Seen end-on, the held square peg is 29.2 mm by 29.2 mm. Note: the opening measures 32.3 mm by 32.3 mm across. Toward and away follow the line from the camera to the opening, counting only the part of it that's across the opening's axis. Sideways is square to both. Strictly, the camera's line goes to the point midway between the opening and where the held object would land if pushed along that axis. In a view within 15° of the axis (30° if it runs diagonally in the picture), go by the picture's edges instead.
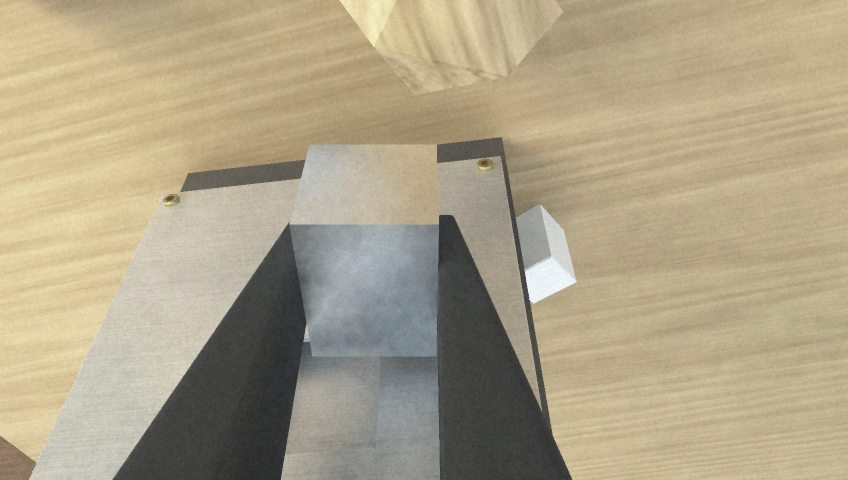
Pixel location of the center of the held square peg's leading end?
(377, 310)
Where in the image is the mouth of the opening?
(312, 390)
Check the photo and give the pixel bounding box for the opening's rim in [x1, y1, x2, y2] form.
[232, 331, 381, 458]
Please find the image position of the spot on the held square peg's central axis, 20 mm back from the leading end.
(373, 251)
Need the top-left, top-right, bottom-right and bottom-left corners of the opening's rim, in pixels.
(259, 342), (381, 331), (375, 447), (232, 458)
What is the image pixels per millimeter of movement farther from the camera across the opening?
3.4
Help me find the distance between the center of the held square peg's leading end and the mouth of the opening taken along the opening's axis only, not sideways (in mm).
5
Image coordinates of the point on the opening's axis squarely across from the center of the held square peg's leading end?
(307, 378)
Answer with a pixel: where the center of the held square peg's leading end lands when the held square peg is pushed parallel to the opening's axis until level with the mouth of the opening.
(381, 322)
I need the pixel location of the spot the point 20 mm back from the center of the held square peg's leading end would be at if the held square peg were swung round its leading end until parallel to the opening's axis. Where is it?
(362, 254)
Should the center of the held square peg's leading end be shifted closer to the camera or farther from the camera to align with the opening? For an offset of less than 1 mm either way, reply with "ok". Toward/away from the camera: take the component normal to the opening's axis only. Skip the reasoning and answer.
closer
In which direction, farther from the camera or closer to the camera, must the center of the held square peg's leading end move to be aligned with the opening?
closer
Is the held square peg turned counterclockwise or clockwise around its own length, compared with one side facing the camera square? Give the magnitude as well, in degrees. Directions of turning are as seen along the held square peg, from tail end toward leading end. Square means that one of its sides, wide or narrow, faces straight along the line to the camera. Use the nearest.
6° clockwise
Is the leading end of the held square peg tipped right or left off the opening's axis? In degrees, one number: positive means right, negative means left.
-8
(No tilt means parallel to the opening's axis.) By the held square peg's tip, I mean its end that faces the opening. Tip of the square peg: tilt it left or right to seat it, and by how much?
Right by 8°
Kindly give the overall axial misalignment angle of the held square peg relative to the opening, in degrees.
8
